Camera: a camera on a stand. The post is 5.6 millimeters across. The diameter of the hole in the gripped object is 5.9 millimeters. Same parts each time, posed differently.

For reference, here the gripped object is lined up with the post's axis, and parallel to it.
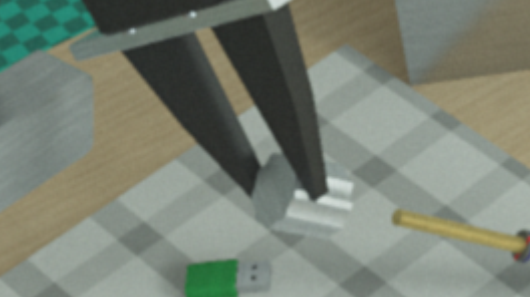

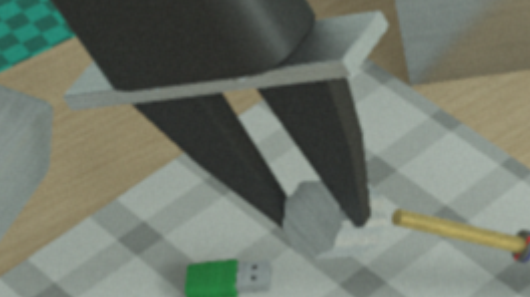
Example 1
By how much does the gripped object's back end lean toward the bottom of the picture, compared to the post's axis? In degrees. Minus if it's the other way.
10.0
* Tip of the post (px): (396, 217)
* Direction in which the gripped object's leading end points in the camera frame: [0.52, 0.02, 0.85]

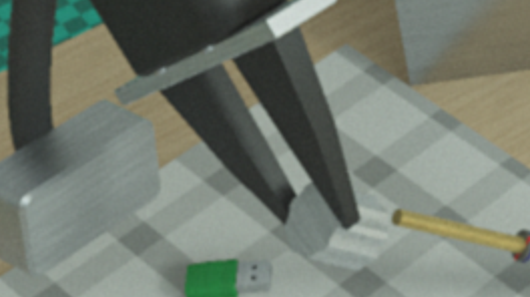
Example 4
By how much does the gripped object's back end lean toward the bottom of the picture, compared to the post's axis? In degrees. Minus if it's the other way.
-1.8
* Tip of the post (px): (396, 217)
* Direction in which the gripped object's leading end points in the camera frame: [0.60, 0.25, 0.76]

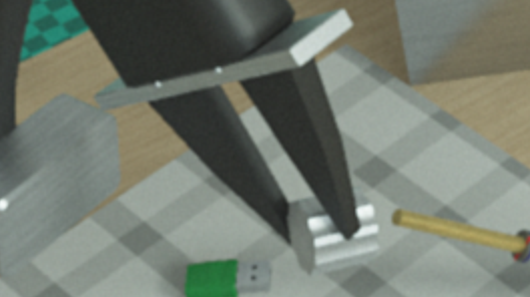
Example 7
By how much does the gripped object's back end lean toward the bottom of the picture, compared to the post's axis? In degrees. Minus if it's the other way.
24.7
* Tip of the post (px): (396, 217)
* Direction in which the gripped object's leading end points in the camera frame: [0.85, -0.19, 0.49]

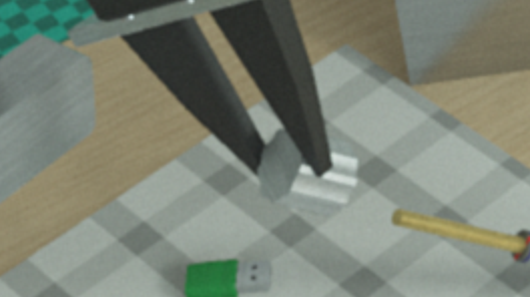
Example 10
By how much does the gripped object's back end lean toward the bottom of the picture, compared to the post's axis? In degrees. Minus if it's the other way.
-0.6
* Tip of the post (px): (396, 217)
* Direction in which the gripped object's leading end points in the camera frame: [0.71, 0.24, 0.67]

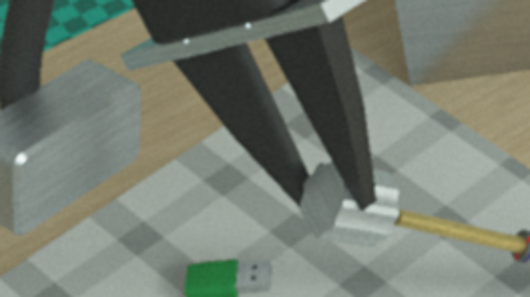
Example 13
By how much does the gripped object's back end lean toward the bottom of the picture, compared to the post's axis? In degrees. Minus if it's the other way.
2.3
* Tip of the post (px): (396, 217)
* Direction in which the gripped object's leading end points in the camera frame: [0.72, 0.19, 0.67]

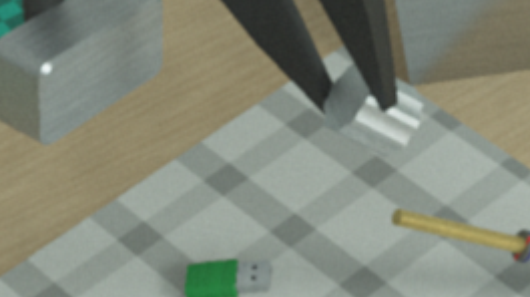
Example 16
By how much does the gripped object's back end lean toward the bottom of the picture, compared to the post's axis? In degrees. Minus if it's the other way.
-10.6
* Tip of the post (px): (396, 217)
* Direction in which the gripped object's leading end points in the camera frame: [0.68, 0.41, 0.61]
